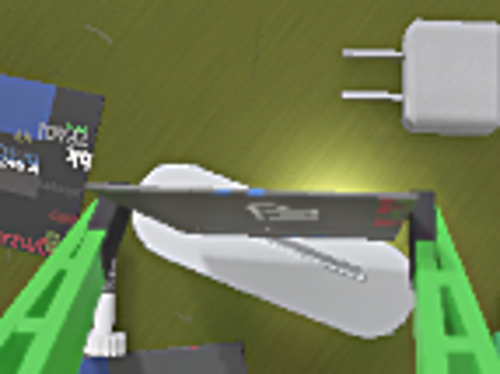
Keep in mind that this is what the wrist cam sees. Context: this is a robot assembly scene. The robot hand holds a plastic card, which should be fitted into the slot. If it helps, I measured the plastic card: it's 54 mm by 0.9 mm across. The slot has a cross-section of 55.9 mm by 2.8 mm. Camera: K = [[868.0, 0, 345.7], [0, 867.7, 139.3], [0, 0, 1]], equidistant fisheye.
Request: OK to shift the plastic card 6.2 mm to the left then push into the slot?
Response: No. Tilt the plastic card's rear end 6° toward the bottom of the picture, pivoting on its leading end. Turn it 20° clockwise, as seen from its rear end. Then make that move, and guide it straight in.
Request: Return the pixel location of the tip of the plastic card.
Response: (288, 236)
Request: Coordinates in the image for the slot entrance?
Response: (266, 236)
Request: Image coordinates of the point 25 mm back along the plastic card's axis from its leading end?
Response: (280, 227)
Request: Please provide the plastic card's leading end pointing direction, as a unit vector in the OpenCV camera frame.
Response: [0.01, 0.19, 0.98]
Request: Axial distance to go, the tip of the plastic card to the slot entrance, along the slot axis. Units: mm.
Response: Can't tell exactly when looking along the axis: probably 0 to 24 mm. A side view would help.
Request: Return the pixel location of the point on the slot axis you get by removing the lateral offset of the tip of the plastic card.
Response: (264, 237)
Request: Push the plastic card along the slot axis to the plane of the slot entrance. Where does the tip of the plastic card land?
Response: (289, 236)
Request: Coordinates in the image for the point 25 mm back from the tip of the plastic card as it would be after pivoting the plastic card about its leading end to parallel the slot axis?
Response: (283, 238)
